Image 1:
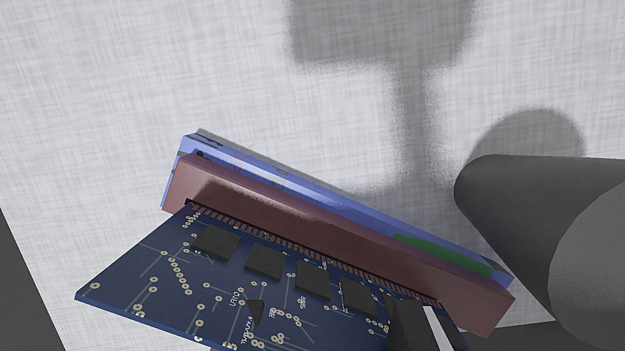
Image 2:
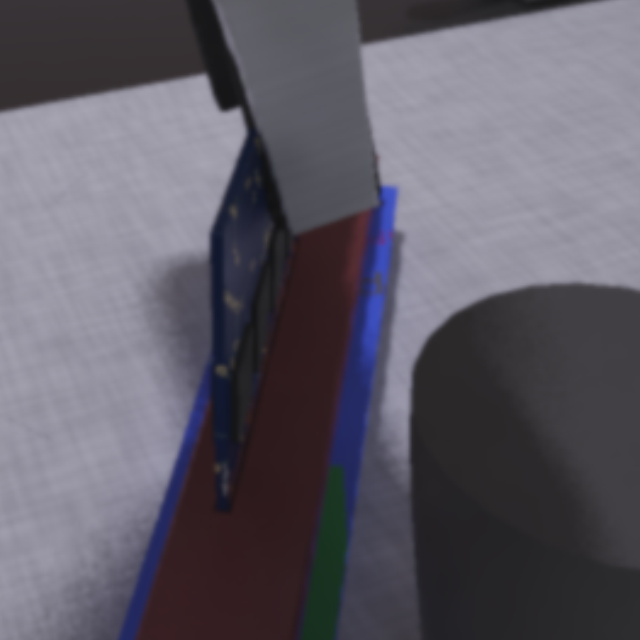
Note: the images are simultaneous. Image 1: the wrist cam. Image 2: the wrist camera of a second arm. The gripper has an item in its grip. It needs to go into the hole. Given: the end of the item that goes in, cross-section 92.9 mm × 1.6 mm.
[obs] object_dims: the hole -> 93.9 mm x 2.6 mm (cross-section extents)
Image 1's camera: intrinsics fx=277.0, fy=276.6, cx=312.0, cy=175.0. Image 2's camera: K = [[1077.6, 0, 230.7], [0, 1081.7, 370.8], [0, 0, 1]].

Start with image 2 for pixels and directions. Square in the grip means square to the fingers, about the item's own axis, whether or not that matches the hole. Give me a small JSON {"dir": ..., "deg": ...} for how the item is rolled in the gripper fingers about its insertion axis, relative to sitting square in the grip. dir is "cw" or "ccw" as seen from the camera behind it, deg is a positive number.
{"dir": "cw", "deg": 24}
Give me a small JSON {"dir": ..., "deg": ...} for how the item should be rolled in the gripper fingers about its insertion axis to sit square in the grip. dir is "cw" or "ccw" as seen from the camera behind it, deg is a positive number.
{"dir": "ccw", "deg": 24}
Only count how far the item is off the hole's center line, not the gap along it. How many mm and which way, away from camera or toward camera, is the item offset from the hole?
1.3 mm toward the camera.
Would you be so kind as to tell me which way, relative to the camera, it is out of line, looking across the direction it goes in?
Toward the camera
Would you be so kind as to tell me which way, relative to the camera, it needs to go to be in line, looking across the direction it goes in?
Away from the camera
